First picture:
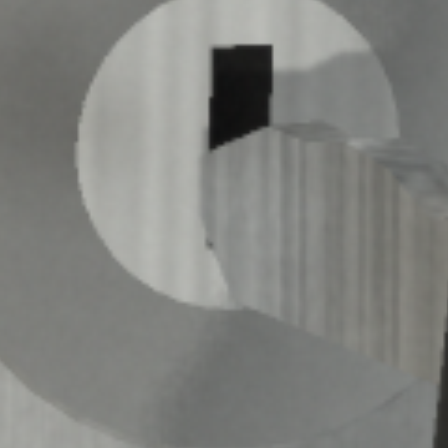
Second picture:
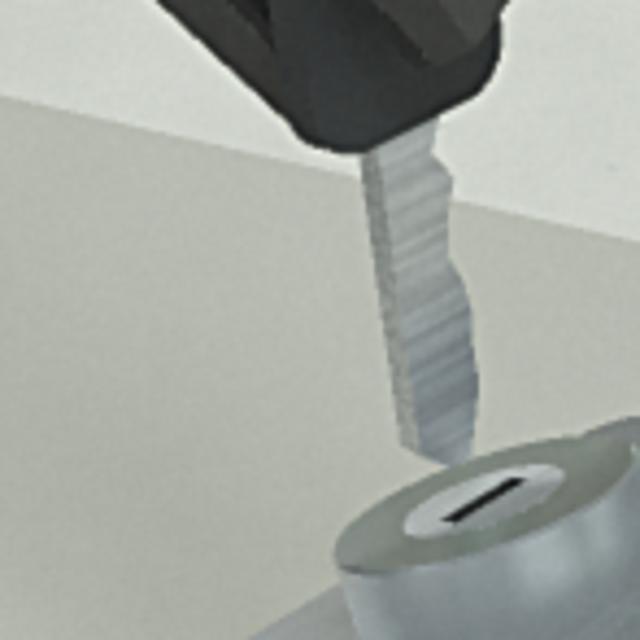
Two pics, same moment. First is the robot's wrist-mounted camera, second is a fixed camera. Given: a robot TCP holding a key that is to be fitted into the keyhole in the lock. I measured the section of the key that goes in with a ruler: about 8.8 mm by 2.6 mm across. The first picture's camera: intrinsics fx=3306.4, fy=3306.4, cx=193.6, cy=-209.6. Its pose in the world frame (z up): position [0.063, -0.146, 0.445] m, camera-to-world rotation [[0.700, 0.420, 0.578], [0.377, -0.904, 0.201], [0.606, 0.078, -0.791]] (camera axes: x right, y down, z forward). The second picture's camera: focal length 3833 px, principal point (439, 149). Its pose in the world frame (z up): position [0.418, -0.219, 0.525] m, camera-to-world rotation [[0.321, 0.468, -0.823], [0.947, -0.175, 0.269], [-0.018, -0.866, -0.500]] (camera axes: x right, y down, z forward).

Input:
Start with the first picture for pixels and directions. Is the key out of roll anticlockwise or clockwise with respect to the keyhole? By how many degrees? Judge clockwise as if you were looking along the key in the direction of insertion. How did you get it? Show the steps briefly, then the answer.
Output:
Across its leading end, its midline runs from (226, 153) to (226, 213)
Matched to the keyhole, that would run from (226, 153) to (225, 213)
So it's rolled about 1° anticlockwise
Answer: 1° anticlockwise
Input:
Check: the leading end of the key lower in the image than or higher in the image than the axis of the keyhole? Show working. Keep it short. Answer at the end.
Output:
Leading end at (226, 183), keyhole at (239, 146)
Gap along the axis ≈ 4.3 mm
Pushed straight in, it lands at (204, 164)
Its miss has a component of 16.5 px toward the bottom of the picture
Scale that way ≈ 22.07 px/mm
Offset = 16.5 / 22.07 = 0.7 mm
Answer: lower
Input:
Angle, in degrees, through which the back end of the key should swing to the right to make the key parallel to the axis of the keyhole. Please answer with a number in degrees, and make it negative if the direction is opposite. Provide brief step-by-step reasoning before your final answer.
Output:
Leading end at (226, 183)
10 mm back along its center line: (340, 223)
If it were straight, that would be at (282, 232)
The difference has a component of 60.2 px to the right
At about 23.88 px/mm, that's 60.2 / 23.88 = 2.5 mm
Its back end leans asin(2.5 / 10) = 14° that way, so its leading end points to the left
Answer: -14
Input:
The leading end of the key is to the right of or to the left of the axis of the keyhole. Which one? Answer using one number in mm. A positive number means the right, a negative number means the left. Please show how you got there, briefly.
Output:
Leading end at (226, 183), keyhole at (239, 146)
Gap along the axis ≈ 4.3 mm
Pushed straight in, it lands at (204, 164)
Its miss has a component of 35.1 px to the left
Scale that way ≈ 21.81 px/mm
Offset = 35.1 / 21.81 = 1.6 mm
Answer: -1.6
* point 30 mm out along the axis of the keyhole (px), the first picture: (432, 303)
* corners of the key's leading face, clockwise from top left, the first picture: (200, 155), (252, 150), (252, 211), (200, 216)
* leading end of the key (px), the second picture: (450, 459)
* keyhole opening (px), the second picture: (483, 500)
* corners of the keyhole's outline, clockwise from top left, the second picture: (436, 522), (508, 478), (529, 479), (457, 523)
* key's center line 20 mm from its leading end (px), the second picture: (421, 250)
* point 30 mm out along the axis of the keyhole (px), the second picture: (374, 182)
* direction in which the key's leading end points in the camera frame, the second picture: [0.13, 0.92, 0.37]
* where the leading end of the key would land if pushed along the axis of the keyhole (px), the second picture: (465, 504)
